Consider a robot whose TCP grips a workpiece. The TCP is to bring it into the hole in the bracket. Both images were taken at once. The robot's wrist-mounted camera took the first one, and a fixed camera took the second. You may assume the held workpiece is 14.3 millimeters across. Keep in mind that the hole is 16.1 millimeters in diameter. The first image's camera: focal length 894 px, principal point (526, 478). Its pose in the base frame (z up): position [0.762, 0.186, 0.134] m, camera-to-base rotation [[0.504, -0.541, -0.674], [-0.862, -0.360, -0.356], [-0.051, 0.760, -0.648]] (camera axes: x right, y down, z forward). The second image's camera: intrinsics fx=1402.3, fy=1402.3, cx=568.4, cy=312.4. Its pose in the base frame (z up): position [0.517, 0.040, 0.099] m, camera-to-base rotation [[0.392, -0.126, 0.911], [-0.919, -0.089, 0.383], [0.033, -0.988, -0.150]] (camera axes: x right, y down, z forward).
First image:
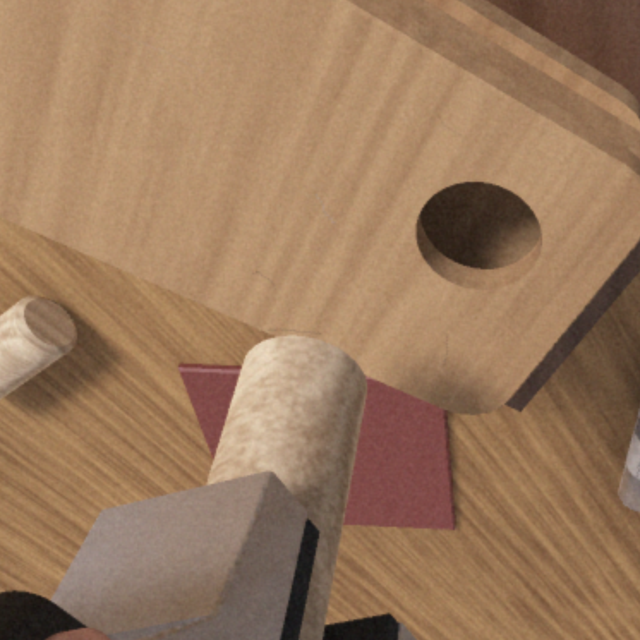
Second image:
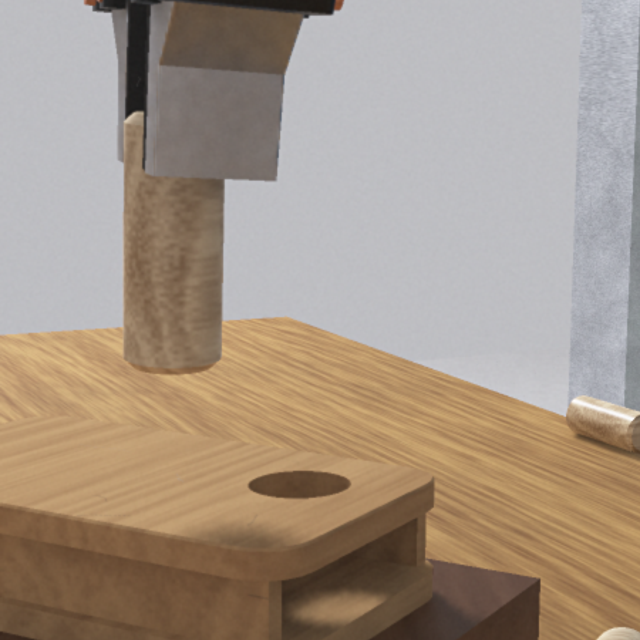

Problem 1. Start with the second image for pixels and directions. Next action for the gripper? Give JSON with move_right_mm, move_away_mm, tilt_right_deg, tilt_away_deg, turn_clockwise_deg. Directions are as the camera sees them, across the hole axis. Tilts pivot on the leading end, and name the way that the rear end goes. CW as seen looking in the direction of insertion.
{"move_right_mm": 19.1, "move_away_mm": 3.3, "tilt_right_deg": -1, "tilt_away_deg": 3, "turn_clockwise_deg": 0}
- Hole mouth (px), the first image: (478, 238)
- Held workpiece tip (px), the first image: (307, 372)
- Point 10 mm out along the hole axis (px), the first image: (471, 287)
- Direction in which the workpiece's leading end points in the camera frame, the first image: [0.02, -0.79, 0.61]
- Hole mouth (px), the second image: (299, 484)
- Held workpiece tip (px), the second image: (172, 365)
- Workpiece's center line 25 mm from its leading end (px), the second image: (174, 200)
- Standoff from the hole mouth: 20.0 mm
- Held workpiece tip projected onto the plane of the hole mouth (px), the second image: (173, 493)
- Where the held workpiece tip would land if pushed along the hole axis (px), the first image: (339, 268)
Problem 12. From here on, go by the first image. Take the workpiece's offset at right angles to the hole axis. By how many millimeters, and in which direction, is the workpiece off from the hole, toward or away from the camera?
10.3 mm away from the camera
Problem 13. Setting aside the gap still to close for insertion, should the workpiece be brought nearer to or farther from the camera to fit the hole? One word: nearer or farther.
nearer
